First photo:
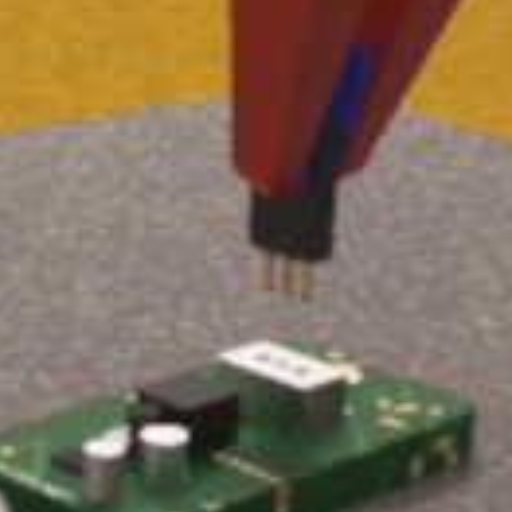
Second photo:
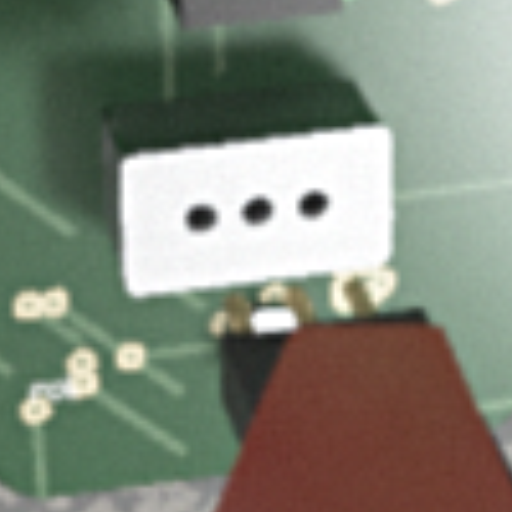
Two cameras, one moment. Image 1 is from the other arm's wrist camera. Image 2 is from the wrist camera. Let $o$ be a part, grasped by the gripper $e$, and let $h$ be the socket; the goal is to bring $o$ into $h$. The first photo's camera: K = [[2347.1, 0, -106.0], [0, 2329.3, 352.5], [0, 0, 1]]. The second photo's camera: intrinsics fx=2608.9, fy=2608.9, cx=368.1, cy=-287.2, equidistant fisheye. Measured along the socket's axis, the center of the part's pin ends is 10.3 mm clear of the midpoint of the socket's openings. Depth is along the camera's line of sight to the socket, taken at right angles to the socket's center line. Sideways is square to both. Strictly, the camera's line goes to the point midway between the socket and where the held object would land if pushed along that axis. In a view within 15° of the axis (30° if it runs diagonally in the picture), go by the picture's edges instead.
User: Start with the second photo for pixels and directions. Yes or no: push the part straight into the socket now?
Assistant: Yes. It's lined up and straight, so push it straight in.
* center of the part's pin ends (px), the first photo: [287, 295]
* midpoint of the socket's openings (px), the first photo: [282, 364]
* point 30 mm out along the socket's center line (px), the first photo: [294, 159]
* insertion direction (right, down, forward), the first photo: [0.01, 0.94, 0.35]
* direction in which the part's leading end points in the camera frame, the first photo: [0.00, 0.94, 0.34]
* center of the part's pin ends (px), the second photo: [293, 295]
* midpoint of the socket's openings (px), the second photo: [257, 212]
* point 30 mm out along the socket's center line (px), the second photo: [388, 486]
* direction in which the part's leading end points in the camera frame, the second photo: [-0.26, -0.31, 0.91]
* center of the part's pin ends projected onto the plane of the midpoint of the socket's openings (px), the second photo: [254, 211]
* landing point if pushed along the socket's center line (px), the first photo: [283, 365]
